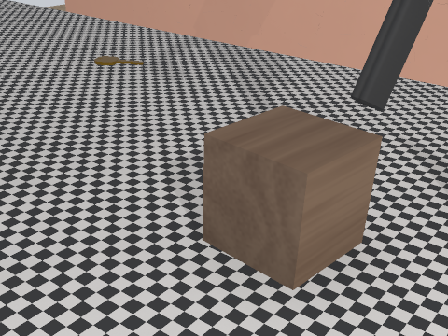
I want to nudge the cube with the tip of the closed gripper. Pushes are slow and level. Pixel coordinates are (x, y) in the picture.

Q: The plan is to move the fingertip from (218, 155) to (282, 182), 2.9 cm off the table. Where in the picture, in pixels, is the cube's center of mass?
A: (287, 190)

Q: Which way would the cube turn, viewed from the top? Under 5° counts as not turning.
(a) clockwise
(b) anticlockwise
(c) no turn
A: a
